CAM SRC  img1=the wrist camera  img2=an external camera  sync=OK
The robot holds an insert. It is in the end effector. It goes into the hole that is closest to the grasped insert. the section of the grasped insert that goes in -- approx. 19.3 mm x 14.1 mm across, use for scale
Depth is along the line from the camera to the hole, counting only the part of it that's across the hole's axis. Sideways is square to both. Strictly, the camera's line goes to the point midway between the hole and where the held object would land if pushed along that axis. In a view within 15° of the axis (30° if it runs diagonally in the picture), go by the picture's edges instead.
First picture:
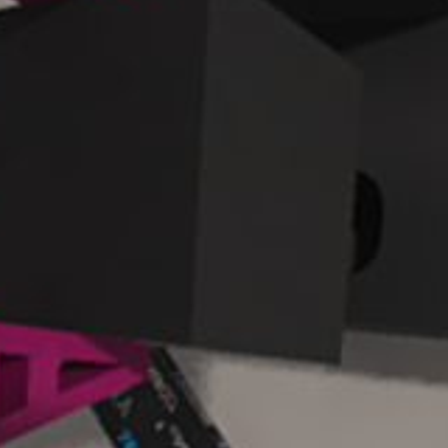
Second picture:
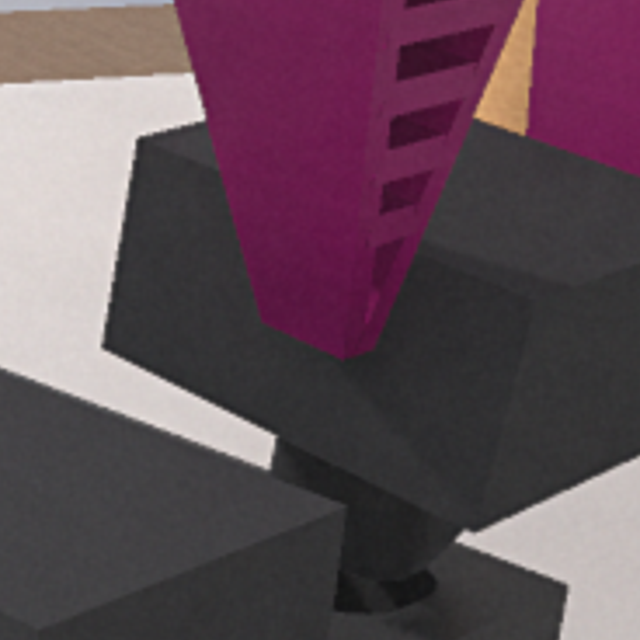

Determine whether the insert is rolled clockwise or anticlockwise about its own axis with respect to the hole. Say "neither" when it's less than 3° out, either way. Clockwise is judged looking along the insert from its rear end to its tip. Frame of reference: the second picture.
neither

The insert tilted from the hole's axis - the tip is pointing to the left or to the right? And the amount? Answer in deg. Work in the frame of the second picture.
5° left

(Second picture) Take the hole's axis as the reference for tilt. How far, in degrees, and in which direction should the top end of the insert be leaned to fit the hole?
5° to the left

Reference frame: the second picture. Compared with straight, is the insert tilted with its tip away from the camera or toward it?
It's tilted with its tip away from the camera.

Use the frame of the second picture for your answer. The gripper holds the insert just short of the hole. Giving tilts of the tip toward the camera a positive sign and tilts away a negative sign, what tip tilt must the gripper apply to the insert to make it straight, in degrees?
+4°

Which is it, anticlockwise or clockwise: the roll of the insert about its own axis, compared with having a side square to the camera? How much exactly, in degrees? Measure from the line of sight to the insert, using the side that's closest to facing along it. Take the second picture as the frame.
30° clockwise

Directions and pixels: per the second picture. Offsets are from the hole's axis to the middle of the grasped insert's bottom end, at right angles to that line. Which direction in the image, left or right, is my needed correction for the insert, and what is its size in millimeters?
Left, 2.9 mm

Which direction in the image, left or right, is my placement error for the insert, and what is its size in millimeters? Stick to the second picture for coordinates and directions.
Right, 2.9 mm

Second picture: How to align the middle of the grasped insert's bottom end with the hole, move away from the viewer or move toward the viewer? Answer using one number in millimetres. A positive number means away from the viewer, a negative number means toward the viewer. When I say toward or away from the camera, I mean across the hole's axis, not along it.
-4.5

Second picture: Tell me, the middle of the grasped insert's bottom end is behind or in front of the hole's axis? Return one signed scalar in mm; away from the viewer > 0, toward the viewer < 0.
4.5
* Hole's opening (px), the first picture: (326, 221)
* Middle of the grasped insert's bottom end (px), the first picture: (321, 253)
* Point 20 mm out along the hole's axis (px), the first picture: (237, 183)
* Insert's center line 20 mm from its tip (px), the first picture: (219, 218)
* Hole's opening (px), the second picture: (322, 565)
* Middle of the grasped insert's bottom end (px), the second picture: (354, 544)
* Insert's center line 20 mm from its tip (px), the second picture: (396, 369)
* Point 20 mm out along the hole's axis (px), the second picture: (347, 381)
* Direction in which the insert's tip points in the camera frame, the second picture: [-0.08, 0.88, 0.47]
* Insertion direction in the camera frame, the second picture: [-0.03, 0.92, 0.39]
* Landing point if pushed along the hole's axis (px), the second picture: (353, 552)
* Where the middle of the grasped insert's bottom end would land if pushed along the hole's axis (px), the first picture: (324, 254)

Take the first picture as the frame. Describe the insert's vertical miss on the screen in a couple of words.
Too far down

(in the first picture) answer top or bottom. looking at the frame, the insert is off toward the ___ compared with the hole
bottom
